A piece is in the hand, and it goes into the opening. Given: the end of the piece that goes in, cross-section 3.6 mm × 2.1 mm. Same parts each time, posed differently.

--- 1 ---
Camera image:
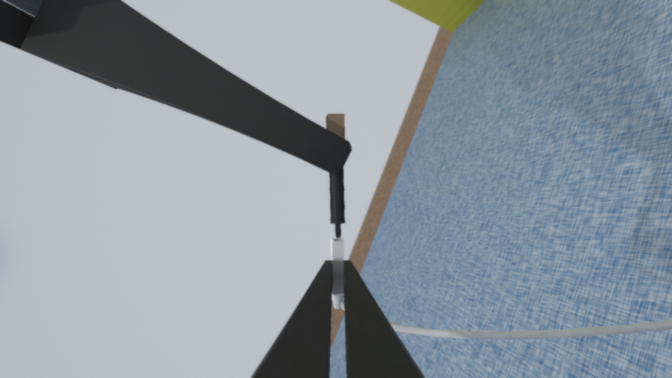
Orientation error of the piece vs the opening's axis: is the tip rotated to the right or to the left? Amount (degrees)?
1° right

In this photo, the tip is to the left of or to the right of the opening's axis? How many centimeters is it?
0.04 cm right
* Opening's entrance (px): [337, 239]

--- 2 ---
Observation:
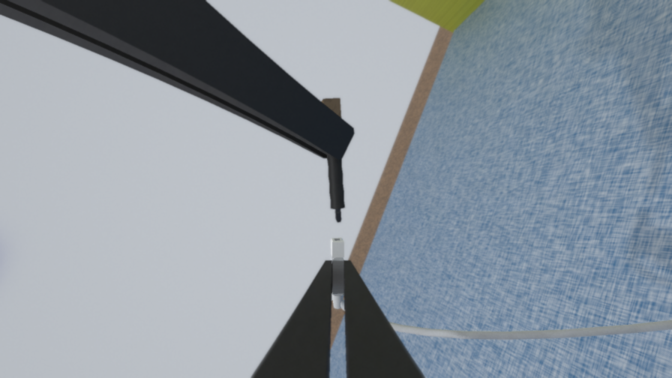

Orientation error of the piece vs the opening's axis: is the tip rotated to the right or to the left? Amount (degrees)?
3° right

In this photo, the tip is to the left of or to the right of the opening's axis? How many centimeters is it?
0.06 cm right
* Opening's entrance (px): [337, 239]

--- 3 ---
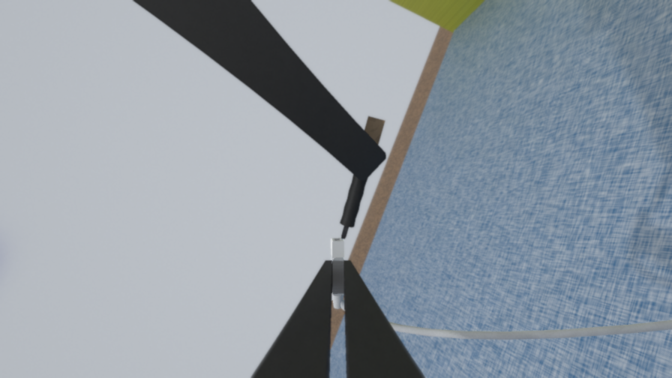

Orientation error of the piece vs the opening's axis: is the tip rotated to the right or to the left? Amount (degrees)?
16° left

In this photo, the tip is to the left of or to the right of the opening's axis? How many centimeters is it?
0.25 cm right
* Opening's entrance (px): [337, 239]

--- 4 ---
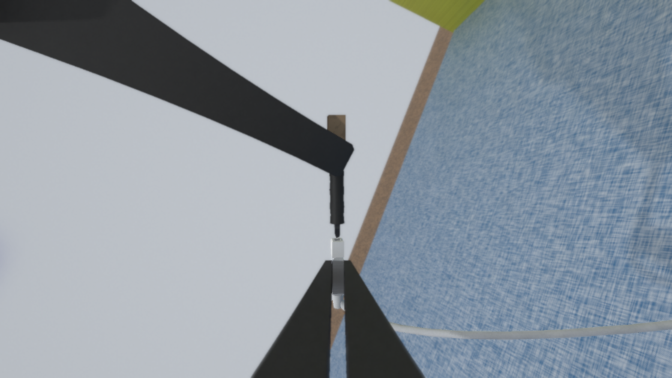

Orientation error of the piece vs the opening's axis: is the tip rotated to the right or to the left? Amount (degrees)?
0°

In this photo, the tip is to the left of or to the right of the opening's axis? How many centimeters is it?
0.00 cm
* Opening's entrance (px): [337, 239]

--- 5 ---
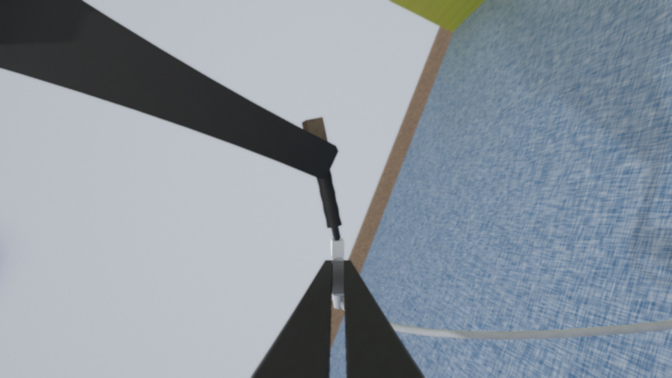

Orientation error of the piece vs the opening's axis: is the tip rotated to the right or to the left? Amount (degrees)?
11° right

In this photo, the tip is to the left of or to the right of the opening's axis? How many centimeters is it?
0.00 cm
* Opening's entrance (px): [337, 239]
